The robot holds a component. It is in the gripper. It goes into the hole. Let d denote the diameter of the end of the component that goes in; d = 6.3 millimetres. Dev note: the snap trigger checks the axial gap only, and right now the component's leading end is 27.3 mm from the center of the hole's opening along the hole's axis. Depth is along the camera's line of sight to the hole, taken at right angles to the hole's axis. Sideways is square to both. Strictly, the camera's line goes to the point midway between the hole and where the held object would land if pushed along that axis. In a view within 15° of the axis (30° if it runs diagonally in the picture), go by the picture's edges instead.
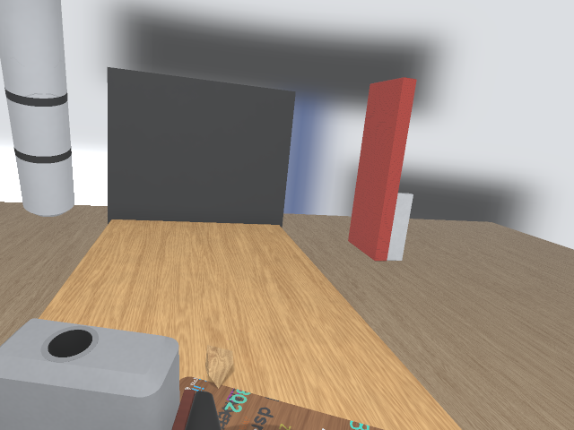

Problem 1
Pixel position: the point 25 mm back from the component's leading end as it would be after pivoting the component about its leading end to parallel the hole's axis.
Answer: (19, 15)

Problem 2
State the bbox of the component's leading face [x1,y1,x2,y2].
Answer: [32, 199, 67, 217]

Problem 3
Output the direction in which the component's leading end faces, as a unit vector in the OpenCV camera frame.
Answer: [-0.23, 0.82, 0.53]

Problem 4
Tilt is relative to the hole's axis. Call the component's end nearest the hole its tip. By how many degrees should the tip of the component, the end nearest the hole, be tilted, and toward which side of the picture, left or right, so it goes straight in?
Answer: 2° to the right

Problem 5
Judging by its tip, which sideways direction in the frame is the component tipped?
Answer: Left

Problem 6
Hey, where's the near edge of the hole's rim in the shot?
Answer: (72, 356)

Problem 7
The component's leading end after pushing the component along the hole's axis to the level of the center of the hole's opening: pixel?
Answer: (73, 351)

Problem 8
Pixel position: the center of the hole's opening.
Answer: (70, 343)

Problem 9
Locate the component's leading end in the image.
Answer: (50, 208)

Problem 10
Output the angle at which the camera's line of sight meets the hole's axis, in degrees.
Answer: 50°

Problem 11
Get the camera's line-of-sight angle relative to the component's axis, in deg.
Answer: 56°

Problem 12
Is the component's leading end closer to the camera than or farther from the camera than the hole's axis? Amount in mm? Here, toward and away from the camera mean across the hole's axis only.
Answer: Closer, 2.4 mm

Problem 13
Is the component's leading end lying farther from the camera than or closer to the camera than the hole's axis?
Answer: Closer

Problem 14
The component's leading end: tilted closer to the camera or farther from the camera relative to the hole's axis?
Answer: Farther

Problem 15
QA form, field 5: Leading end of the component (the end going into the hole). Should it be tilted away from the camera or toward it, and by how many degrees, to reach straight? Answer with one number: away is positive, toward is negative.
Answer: -11°
